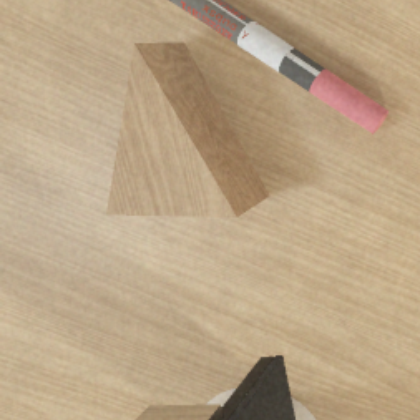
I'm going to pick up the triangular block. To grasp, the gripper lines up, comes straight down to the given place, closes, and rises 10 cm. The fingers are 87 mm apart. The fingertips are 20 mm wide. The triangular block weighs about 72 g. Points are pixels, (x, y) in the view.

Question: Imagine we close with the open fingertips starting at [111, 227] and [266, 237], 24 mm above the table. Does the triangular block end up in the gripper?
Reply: No.
